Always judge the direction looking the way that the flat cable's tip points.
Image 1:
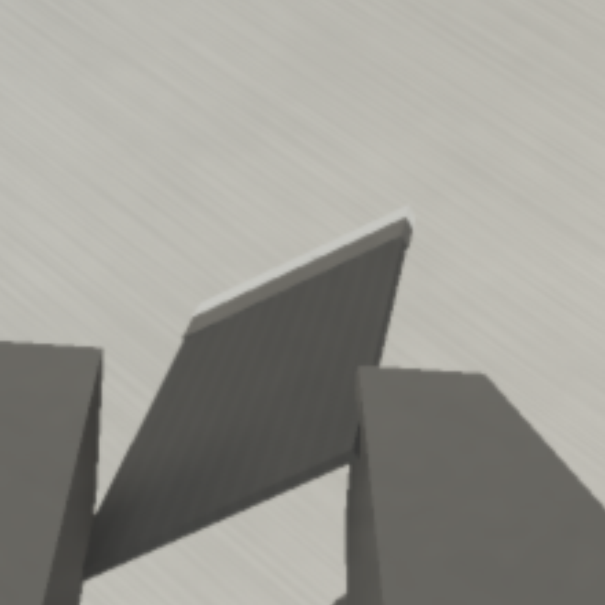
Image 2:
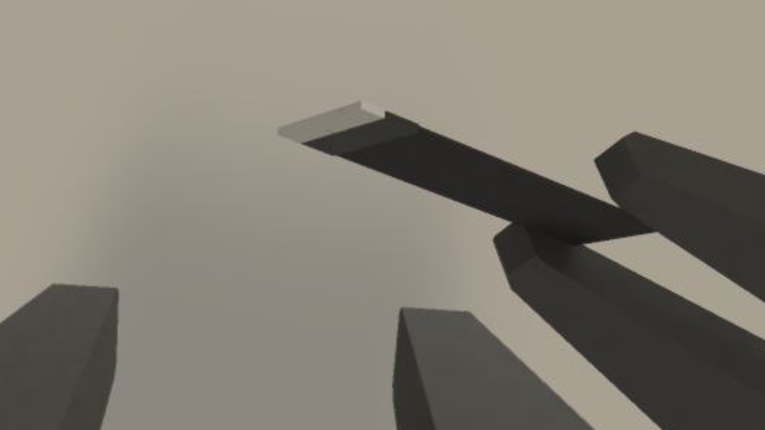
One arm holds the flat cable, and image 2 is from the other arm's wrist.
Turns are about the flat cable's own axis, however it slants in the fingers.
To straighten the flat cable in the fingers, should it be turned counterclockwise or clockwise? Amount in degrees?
30.8 degrees clockwise
